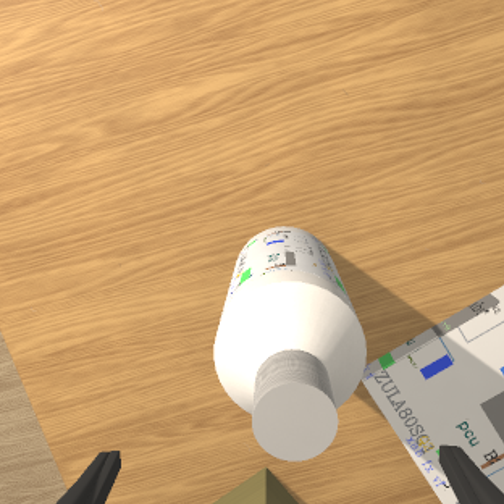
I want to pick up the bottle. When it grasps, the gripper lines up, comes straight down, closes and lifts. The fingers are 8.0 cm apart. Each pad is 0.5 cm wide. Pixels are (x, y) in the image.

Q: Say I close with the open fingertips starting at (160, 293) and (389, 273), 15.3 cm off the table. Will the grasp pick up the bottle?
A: No.
